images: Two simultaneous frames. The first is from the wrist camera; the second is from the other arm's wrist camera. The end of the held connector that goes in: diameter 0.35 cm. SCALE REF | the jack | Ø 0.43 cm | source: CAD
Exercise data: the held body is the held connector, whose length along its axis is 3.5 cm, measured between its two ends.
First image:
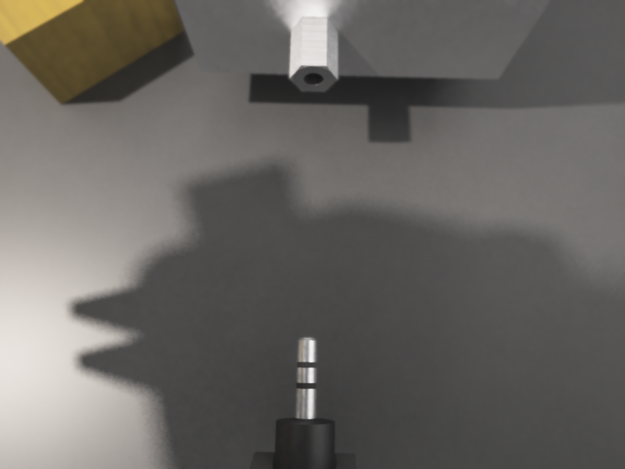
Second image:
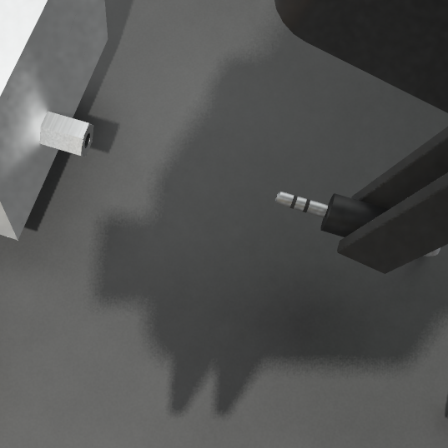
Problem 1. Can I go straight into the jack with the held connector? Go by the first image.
Yes. It's lined up and straight, so guide it straight in.
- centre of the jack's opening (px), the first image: [313, 79]
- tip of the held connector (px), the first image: [307, 337]
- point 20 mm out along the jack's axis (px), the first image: [311, 163]
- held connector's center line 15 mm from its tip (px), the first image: [305, 427]
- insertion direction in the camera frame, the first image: [0.02, -0.96, 0.28]
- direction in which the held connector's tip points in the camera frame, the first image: [0.02, -0.96, 0.28]
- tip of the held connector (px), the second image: [276, 196]
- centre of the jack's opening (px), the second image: [87, 140]
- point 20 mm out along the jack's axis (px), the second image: [155, 160]
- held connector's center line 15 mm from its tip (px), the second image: [331, 213]
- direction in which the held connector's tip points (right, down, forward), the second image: [-0.94, -0.31, 0.12]
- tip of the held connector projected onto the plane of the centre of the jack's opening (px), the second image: [87, 141]
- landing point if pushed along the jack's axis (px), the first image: [312, 79]
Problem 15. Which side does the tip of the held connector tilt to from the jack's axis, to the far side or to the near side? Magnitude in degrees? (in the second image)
0.0 deg
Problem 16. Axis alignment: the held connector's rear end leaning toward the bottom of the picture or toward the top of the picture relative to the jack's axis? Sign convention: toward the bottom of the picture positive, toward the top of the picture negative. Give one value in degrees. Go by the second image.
0.1
